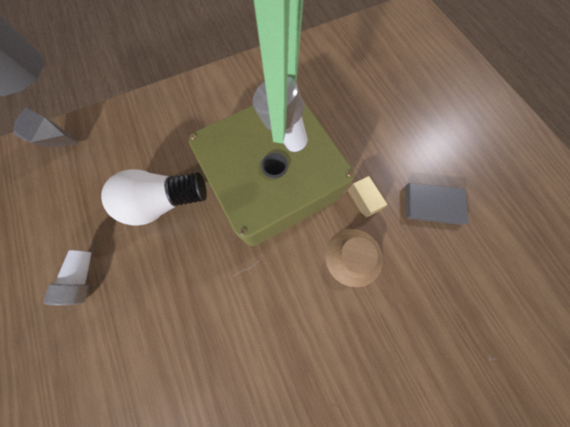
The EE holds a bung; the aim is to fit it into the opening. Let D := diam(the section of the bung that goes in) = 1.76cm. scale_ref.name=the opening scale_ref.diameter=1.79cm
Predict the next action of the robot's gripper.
Swing the bung's upper end 19.5° right and 5.0° towards the camera, pivoting on its tip. Move the bung 1.59 cm left and 0.19 cm towards the camera. Then slide it straight in.

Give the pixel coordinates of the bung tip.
[296, 142]

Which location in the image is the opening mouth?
[274, 164]

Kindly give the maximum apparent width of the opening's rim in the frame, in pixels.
23

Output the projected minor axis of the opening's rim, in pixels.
21

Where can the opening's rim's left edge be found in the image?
[263, 164]

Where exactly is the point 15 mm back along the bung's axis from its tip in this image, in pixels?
[289, 126]

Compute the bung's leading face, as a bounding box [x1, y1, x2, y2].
[286, 132, 307, 151]

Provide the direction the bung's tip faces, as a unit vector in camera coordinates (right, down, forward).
[0.33, 0.34, 0.88]

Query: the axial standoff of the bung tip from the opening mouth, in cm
2.74

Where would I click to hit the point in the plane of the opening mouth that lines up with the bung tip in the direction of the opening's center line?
[295, 162]

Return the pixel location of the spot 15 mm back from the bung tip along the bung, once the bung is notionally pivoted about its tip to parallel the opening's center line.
[297, 127]

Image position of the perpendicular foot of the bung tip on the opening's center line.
[272, 144]
